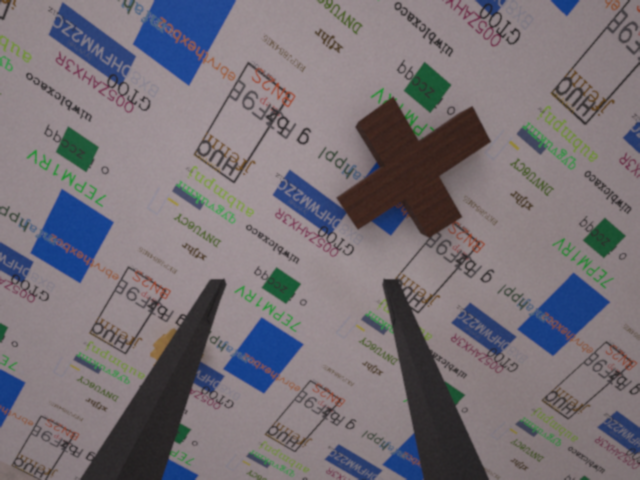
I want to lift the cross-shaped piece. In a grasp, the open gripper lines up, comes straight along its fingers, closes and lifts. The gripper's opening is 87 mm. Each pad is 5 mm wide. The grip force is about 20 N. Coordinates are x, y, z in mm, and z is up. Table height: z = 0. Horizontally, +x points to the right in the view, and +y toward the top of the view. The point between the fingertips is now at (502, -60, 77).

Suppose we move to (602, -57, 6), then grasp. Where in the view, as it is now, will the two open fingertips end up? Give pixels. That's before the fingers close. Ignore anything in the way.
(378, 246) and (485, 246)

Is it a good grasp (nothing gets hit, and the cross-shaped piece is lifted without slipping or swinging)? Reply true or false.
false
